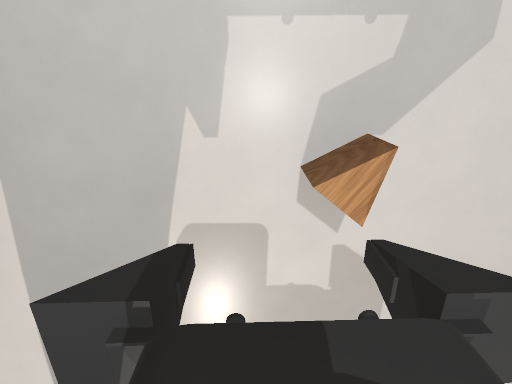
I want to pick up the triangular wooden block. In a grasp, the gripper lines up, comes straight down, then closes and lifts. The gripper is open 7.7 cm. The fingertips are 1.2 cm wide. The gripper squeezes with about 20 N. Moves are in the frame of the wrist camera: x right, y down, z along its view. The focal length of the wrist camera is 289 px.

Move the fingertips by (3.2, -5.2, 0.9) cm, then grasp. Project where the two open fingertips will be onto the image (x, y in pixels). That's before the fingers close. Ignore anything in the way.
(264, 142) and (423, 140)

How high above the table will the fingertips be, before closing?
2.1 cm

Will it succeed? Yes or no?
Yes
